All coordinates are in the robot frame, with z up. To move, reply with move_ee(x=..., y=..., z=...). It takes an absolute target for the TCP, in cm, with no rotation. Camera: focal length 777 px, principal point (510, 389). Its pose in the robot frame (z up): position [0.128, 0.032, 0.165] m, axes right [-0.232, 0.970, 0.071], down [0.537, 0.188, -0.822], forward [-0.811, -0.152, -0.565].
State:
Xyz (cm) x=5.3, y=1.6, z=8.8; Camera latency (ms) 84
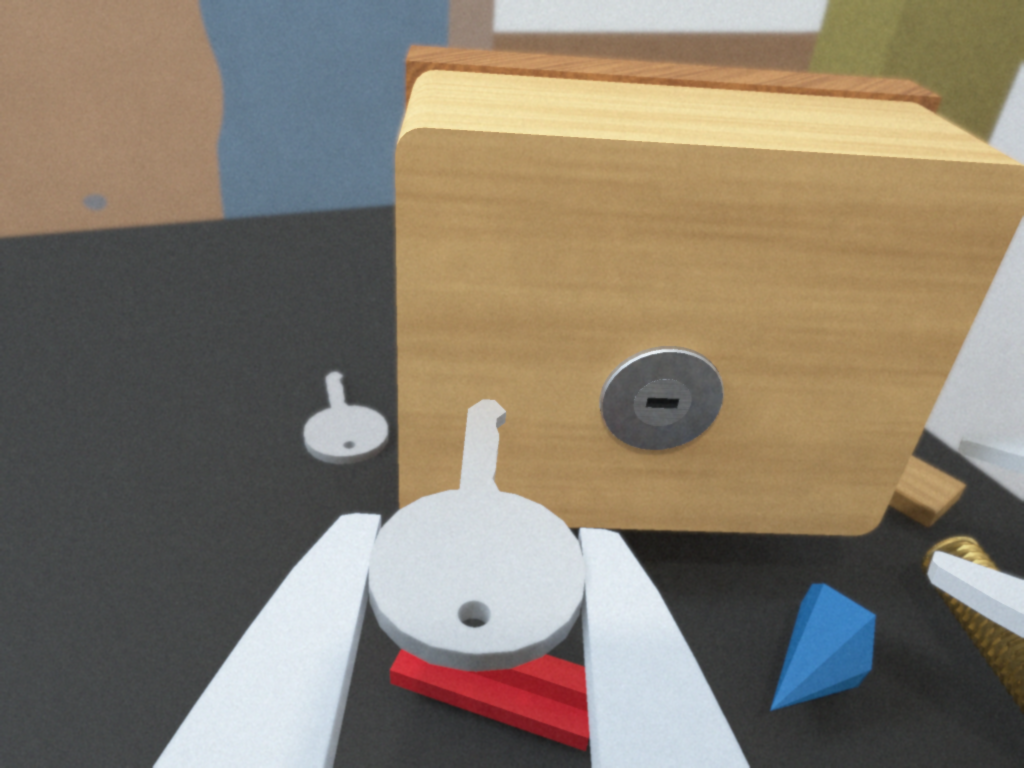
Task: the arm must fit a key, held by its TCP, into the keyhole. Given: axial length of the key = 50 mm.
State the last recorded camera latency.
84 ms
